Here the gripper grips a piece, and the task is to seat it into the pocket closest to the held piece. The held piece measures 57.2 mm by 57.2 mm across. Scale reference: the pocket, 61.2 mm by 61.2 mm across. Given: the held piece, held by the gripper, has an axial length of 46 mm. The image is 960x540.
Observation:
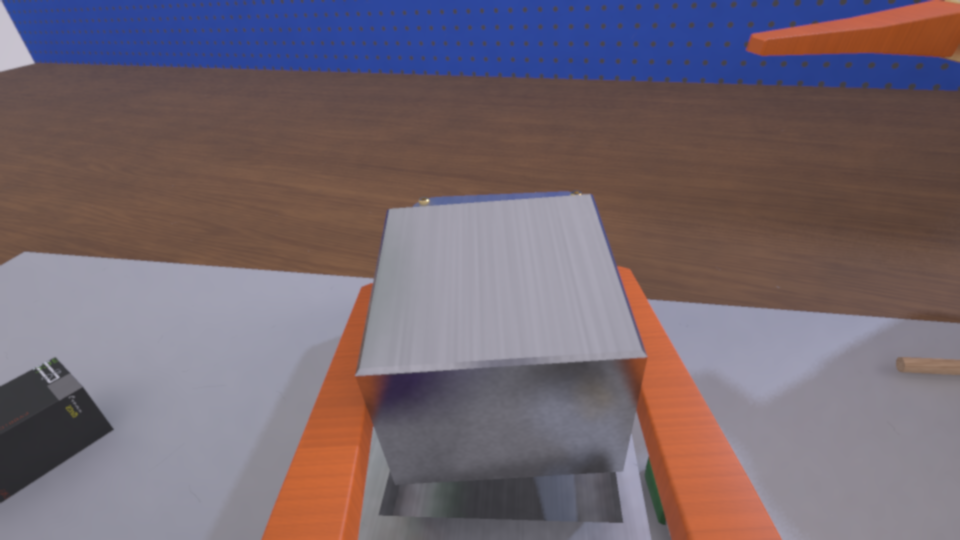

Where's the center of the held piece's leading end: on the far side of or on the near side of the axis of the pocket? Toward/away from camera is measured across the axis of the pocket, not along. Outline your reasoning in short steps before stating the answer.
Leading end at (502, 386), pocket at (503, 420)
Gap along the axis ≈ 9.9 mm
Pushed straight in, it lands at (504, 409)
Its miss has a component of 11.2 px to the far side
Scale that way ≈ 2.63 px/mm
Offset = 11.2 / 2.63 = 4.3 mm
Answer: Far side
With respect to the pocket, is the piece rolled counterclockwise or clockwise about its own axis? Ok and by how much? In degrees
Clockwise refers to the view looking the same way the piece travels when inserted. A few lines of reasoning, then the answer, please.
Across its leading end, its midline runs from (408, 392) to (596, 380)
Matched to the pocket, that would run from (409, 385) to (598, 388)
So it's rolled about 6° counterclockwise
Answer: Counterclockwise, 6 deg
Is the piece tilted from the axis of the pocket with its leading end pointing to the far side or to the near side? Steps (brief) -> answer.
If it were straight, the piece would be seen about 43° from end-on
It's seen about 36° from end-on
Its rear end leans 43 - 36 = 7° to the near side, so its leading end points to the far side
Answer: Far side
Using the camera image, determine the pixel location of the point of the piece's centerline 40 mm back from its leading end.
(494, 286)
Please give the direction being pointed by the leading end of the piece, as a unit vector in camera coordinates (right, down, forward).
[0.07, 0.75, 0.66]
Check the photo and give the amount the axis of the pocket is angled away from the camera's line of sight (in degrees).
40 deg
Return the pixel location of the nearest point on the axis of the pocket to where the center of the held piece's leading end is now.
(501, 397)
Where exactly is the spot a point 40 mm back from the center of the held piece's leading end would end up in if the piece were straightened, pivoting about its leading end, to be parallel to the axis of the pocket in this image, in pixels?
(491, 274)
